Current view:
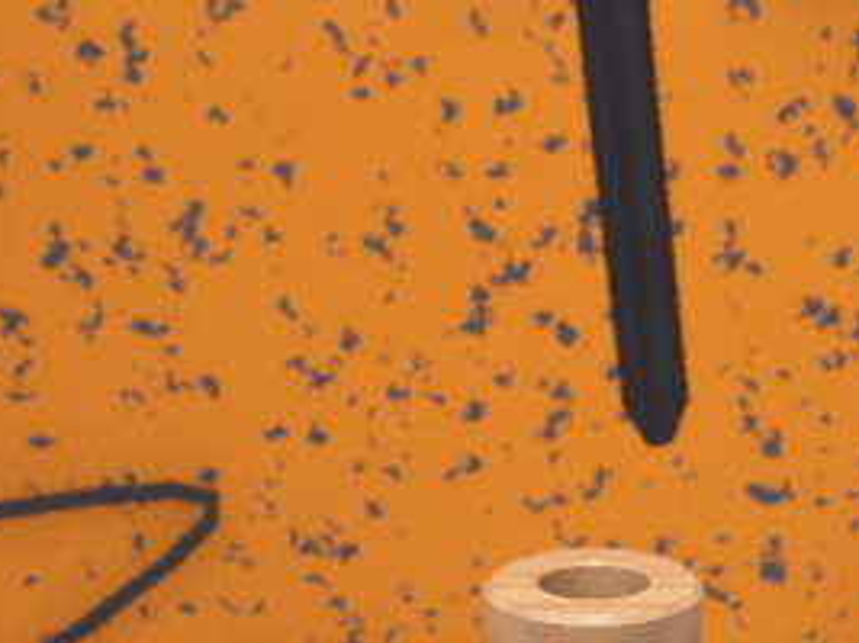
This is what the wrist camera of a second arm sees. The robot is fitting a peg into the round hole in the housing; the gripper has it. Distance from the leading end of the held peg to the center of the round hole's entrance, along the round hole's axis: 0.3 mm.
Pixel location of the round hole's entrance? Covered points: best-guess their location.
(593, 580)
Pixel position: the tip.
(659, 442)
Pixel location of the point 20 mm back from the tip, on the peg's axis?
(623, 112)
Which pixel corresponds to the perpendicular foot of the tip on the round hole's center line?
(593, 575)
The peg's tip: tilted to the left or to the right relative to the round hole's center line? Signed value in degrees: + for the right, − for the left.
+7
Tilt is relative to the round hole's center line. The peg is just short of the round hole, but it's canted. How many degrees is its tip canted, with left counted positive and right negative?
-7°
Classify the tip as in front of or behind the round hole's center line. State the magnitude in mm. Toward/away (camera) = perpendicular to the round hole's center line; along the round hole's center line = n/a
Behind, 26 mm
